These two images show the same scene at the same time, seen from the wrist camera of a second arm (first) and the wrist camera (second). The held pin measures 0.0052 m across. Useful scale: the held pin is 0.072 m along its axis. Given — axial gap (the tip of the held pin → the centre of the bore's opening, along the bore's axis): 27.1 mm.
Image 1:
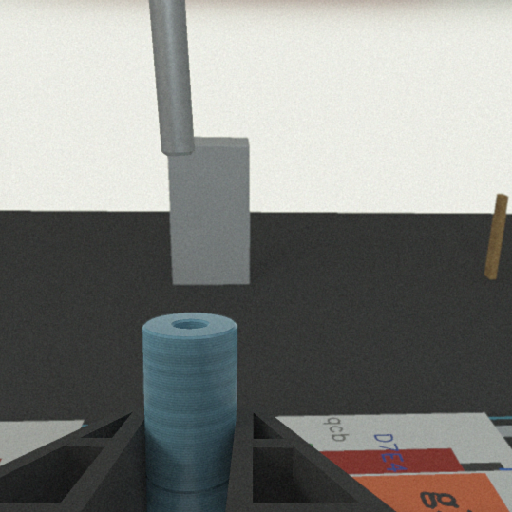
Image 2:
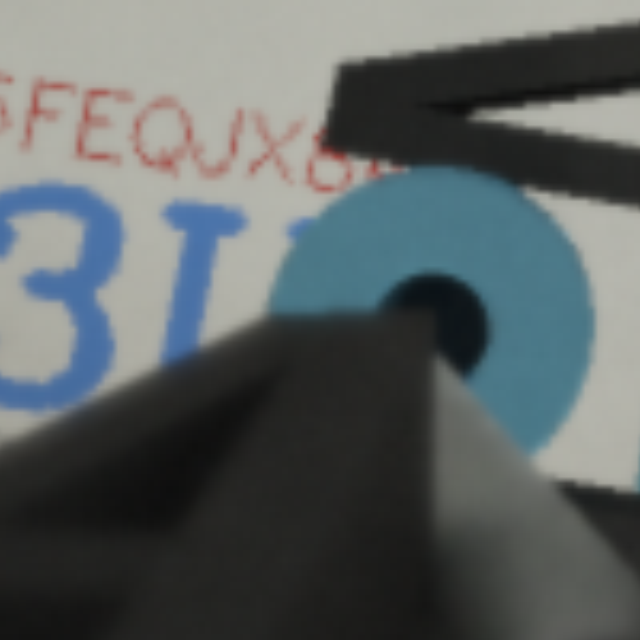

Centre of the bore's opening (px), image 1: [190, 323]
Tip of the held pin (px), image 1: [178, 154]
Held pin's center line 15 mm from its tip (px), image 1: [170, 51]
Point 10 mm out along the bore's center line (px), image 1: [190, 263]
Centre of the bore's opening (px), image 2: [429, 332]
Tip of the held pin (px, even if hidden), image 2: [377, 389]
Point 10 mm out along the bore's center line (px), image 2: [420, 337]
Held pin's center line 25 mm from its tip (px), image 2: [430, 467]
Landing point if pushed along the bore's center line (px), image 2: [408, 368]
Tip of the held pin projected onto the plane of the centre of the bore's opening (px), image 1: [180, 322]

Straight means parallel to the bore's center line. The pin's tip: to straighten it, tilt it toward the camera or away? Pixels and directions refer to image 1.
Toward, by 7.3°.

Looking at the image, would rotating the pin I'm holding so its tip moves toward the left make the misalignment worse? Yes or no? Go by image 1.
No

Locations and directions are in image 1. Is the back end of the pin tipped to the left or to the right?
left

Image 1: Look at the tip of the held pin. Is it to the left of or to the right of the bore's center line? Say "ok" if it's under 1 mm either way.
Left

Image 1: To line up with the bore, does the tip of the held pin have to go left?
No
